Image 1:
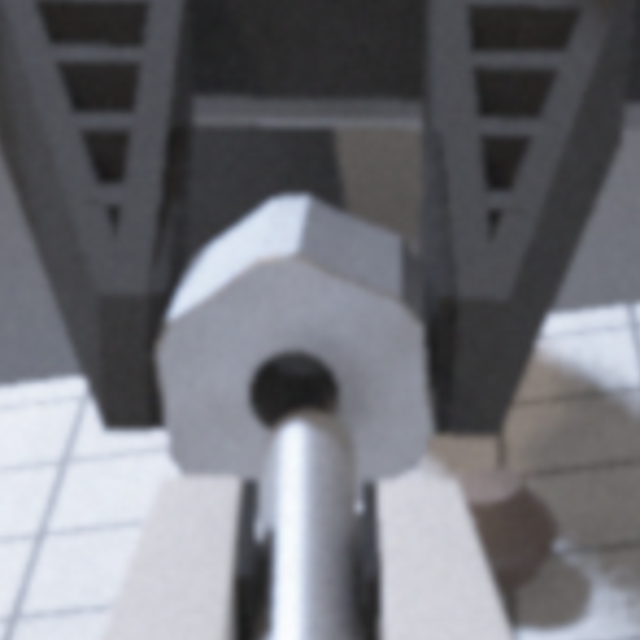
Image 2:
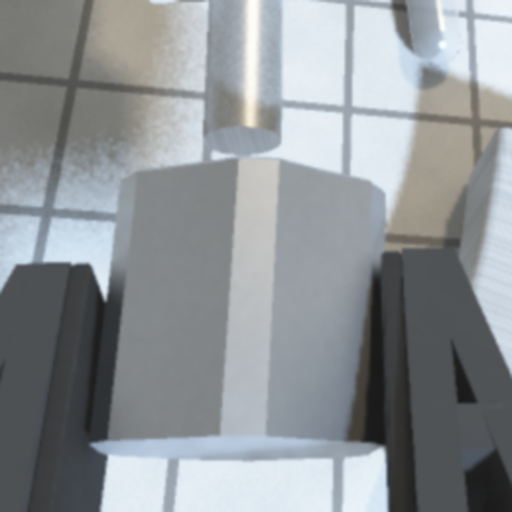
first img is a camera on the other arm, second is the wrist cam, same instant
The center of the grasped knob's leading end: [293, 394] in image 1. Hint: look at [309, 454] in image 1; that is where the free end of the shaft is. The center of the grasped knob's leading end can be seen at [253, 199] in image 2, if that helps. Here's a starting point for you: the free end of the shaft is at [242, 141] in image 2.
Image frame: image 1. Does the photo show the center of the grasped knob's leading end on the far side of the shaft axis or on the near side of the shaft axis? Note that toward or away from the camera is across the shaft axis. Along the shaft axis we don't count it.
near side
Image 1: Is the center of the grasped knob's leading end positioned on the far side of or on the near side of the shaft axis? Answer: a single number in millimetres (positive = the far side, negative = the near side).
-2.5
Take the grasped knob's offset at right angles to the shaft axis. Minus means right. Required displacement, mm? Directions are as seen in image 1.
-1.3 mm
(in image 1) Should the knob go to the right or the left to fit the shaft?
It should go to the right.
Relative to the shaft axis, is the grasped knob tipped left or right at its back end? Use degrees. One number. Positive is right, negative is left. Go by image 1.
2
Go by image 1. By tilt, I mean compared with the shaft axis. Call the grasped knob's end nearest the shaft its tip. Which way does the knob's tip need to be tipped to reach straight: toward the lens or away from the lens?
Away from the lens, by 2°.
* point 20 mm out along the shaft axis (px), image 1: [311, 366]
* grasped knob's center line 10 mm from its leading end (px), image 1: [300, 356]
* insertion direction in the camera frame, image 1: [-0.01, 0.27, -0.96]
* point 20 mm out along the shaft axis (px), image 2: [236, 380]
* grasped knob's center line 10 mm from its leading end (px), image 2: [246, 323]
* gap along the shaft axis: 6.1 mm
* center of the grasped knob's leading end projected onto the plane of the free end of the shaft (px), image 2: [254, 129]
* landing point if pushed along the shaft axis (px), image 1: [292, 423]
